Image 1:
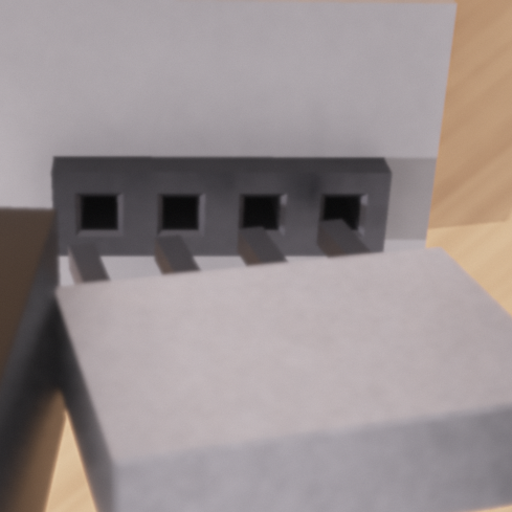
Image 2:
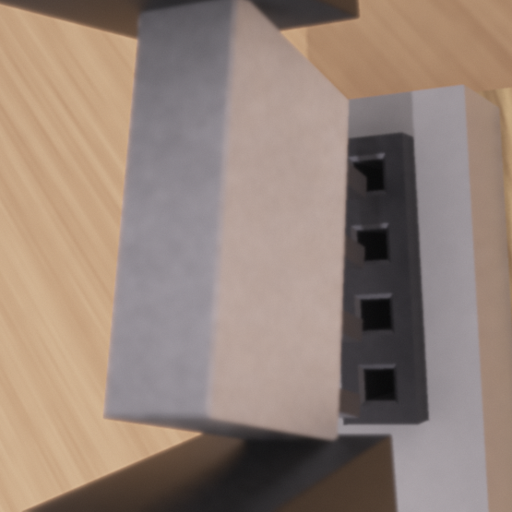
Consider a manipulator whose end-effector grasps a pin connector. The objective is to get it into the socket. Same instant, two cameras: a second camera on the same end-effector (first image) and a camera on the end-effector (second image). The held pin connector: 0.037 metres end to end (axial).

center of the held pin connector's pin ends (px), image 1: [208, 243]
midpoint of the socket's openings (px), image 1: [221, 215]
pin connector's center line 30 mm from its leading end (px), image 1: [321, 422]
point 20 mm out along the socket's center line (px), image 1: [237, 314]
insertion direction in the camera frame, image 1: [-0.06, -0.48, 0.88]
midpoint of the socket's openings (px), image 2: [372, 279]
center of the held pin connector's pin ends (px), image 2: [352, 294]
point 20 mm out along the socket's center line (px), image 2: [299, 280]
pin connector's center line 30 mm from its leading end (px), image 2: [217, 221]
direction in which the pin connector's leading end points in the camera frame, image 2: [0.37, 0.24, 0.90]
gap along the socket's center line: 6.4 mm
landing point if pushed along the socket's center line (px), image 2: [373, 293]
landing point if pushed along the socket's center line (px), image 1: [205, 215]
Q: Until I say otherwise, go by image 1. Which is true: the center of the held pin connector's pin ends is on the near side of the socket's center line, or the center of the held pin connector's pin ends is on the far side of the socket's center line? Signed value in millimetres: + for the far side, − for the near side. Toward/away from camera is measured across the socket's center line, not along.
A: -0.2
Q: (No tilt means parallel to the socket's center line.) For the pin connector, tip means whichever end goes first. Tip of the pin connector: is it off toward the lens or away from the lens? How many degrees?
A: Toward the lens, 2.2°
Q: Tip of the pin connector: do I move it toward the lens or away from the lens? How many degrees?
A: Away from the lens, 2.2°
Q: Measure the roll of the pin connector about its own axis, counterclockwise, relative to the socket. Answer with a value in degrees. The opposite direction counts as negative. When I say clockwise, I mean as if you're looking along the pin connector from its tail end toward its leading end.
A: 0.0
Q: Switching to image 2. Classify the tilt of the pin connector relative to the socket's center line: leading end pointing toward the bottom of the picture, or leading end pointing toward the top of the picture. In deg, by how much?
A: down, 12.5 degrees
